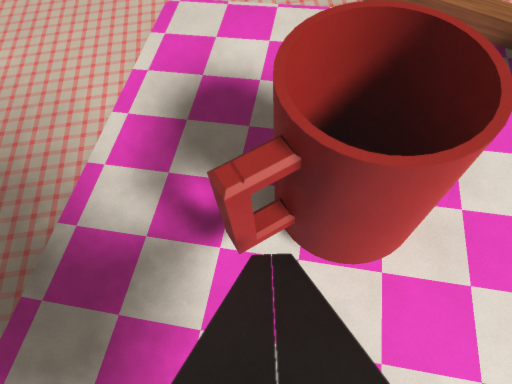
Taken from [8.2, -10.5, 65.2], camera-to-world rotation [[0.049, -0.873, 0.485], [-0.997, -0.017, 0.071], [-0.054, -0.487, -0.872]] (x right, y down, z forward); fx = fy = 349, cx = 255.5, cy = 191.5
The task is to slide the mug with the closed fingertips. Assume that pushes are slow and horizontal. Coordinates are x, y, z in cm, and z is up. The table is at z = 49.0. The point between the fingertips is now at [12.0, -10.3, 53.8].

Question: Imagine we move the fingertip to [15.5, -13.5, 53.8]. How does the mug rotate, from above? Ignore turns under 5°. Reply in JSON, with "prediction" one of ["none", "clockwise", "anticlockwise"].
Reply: {"prediction": "anticlockwise"}

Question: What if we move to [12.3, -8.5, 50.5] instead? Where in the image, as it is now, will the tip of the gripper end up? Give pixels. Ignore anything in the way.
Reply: [231, 275]

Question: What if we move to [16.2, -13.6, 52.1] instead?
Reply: [352, 180]

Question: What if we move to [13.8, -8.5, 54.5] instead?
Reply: [221, 201]

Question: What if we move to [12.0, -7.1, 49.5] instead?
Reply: [203, 287]

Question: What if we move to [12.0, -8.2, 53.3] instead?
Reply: [214, 262]

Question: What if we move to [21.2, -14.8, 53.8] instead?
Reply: [376, 67]
